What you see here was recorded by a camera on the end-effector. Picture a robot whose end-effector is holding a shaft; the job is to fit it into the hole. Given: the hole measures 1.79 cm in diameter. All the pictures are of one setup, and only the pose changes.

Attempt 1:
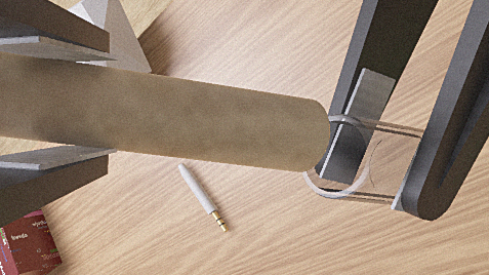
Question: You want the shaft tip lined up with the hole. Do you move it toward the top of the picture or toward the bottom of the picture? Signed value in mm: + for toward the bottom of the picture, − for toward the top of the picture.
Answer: +3.7
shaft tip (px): [306, 136]
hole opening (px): [333, 156]
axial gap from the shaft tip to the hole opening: 12.9 mm

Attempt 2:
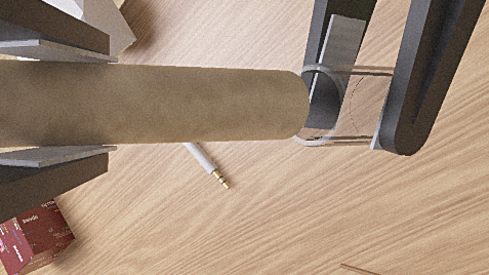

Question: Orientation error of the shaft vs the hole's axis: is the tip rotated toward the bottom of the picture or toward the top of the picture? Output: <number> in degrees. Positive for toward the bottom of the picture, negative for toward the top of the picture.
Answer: 0

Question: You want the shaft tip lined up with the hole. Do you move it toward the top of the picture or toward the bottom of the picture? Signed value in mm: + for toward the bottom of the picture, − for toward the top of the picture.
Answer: 0.0
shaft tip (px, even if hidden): [284, 105]
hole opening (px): [309, 105]
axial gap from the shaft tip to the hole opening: 8.0 mm

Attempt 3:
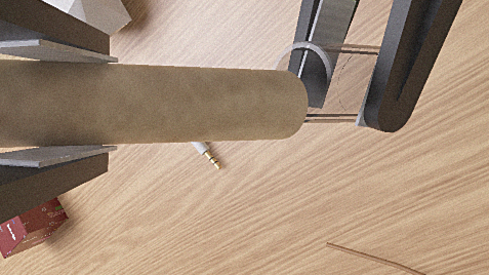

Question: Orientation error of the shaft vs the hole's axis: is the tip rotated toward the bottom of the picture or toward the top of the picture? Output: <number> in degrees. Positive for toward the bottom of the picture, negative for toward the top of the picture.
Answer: 0

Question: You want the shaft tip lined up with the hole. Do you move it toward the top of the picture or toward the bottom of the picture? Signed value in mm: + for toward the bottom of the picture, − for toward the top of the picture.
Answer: -5.8
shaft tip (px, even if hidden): [283, 105]
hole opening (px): [297, 82]
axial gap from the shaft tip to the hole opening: 7.5 mm

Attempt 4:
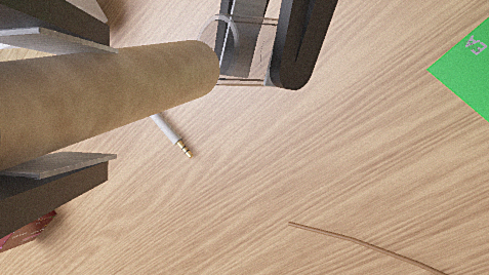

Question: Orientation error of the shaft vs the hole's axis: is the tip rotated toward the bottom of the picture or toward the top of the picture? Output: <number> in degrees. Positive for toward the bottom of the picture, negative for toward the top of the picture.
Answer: -5

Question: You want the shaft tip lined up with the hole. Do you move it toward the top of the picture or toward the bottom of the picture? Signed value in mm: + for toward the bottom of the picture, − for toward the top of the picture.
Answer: -5.9
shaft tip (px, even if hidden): [192, 69]
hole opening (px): [214, 50]
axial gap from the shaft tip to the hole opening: 8.3 mm

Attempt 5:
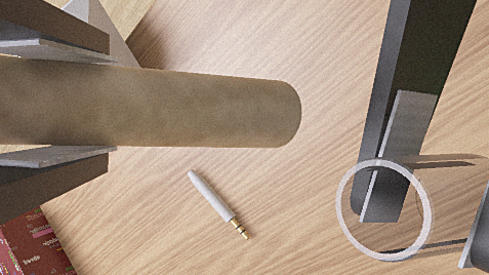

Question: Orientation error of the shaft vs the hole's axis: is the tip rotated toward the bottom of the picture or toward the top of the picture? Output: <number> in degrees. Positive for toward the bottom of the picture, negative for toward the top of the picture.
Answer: +2

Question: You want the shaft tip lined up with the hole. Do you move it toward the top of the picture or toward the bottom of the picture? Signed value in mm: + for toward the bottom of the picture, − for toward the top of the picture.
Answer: +22.4
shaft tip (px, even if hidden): [276, 114]
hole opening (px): [378, 209]
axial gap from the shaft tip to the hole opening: 1.1 mm

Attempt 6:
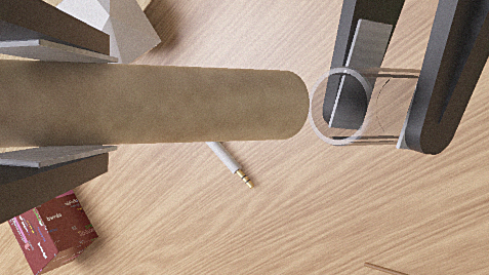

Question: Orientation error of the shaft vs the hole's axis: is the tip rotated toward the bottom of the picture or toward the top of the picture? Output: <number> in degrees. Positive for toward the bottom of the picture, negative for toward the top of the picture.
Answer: 0

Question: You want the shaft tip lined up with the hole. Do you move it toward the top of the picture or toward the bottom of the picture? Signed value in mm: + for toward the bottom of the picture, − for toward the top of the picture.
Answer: +0.2
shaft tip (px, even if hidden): [284, 105]
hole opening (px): [337, 106]
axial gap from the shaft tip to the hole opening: 19.6 mm

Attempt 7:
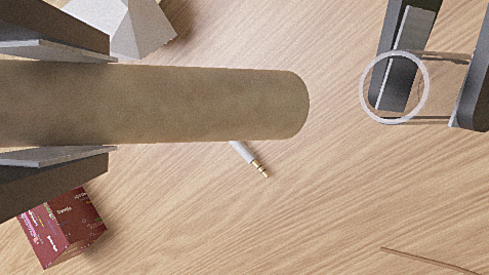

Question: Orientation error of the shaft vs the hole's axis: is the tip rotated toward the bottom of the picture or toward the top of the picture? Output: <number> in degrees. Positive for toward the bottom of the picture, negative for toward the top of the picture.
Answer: 0

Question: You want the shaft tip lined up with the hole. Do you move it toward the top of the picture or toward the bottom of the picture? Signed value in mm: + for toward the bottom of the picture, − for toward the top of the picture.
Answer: -5.0
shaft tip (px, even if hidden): [284, 105]
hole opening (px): [391, 87]
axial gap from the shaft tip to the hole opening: 40.1 mm

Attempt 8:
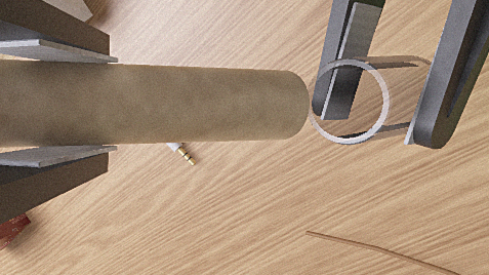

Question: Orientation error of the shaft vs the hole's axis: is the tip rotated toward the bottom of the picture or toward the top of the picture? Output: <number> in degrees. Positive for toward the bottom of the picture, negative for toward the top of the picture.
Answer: +5
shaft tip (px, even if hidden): [284, 105]
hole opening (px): [344, 101]
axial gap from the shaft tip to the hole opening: 10.6 mm
